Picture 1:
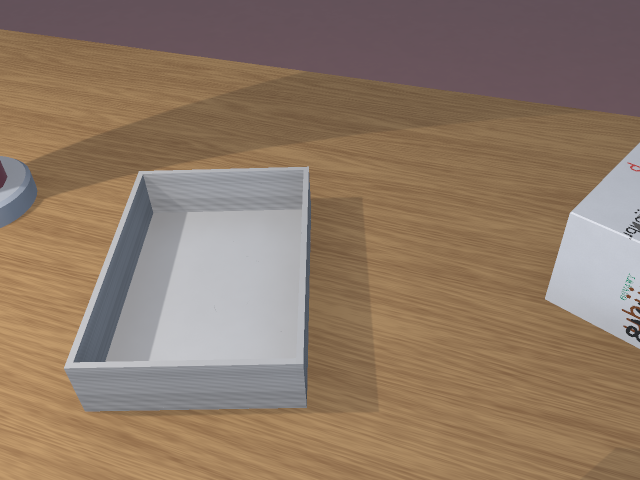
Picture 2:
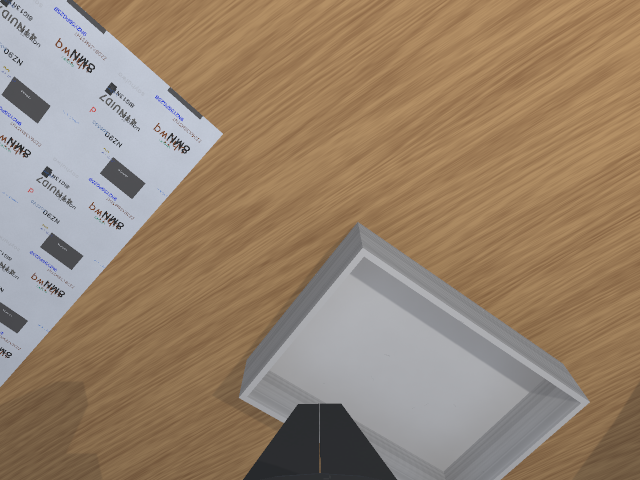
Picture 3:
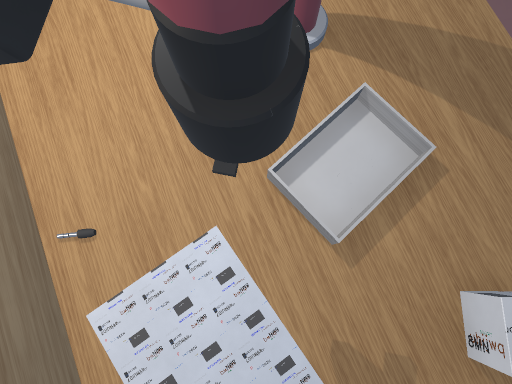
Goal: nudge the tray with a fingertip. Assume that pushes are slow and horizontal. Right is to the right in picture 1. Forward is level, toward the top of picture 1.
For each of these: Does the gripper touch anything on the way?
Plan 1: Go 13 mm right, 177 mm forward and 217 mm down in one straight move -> Yes.
